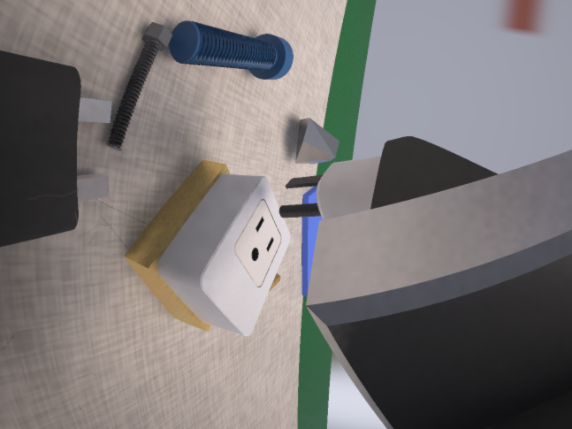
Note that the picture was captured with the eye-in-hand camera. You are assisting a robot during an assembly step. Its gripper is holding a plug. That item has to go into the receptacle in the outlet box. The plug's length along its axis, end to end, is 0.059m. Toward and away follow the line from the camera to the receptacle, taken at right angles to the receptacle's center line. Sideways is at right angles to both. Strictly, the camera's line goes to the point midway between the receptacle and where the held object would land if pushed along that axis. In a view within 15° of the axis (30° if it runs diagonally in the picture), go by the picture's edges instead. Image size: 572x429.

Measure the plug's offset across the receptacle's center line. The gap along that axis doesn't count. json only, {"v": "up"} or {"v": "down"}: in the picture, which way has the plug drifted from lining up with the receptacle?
{"v": "up"}
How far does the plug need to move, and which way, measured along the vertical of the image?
17.2 mm toward the bottom
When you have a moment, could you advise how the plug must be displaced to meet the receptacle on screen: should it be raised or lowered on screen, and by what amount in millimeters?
Lowered, 17.2 mm
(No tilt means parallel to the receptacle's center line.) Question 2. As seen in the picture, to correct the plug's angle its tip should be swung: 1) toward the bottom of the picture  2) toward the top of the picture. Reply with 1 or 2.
2
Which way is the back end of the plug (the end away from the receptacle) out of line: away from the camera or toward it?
Toward it
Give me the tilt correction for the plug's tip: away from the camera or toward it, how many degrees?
Toward the camera, 6°
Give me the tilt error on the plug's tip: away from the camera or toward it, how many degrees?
Away from the camera, 6°
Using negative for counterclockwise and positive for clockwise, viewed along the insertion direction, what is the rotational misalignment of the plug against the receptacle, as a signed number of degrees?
+13°
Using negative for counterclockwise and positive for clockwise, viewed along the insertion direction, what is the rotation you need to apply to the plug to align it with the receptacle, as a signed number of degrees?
-13°
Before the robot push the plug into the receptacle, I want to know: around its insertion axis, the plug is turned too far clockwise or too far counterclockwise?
Too far clockwise
